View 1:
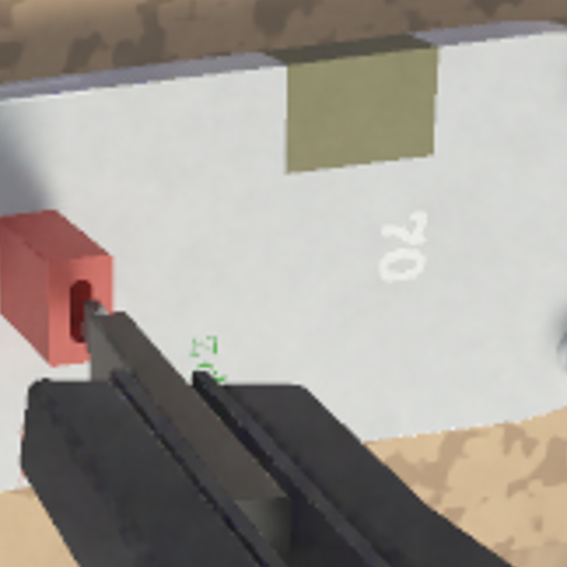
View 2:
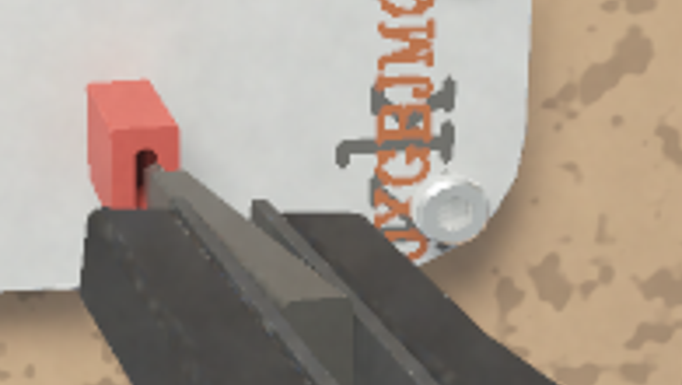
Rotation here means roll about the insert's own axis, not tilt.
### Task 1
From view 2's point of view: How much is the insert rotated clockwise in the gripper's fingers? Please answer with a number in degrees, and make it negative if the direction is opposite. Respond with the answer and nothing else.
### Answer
-6.8
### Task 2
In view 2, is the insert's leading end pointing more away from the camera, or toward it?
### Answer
Away
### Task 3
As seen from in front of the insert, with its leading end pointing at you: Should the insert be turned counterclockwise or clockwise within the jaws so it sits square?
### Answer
Counterclockwise
